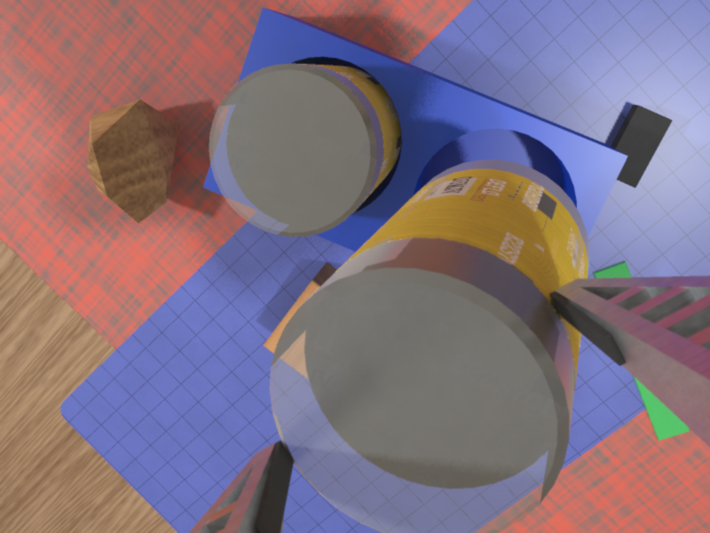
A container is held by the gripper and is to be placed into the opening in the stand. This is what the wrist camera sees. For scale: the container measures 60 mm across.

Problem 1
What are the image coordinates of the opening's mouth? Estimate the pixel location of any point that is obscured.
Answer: (492, 210)
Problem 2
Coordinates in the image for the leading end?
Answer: (491, 251)
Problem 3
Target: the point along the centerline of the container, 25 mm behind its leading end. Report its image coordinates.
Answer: (478, 277)
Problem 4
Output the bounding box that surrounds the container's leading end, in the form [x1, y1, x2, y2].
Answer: [406, 164, 582, 331]
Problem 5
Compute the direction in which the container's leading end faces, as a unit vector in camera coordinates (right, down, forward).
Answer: [0.31, -0.32, 0.90]
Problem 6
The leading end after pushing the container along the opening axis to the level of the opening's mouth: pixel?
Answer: (488, 211)
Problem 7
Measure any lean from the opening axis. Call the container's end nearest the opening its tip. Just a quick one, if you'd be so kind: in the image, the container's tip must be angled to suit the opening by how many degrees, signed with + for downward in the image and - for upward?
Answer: +5°
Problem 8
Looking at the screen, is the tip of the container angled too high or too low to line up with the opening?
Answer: Too high
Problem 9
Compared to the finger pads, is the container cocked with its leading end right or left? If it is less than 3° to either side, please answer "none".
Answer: right
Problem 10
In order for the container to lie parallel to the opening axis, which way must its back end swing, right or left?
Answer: right
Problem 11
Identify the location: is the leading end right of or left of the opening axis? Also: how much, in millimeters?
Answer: 1.7 mm left
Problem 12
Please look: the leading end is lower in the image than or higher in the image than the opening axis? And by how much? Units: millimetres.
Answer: 0.3 mm lower
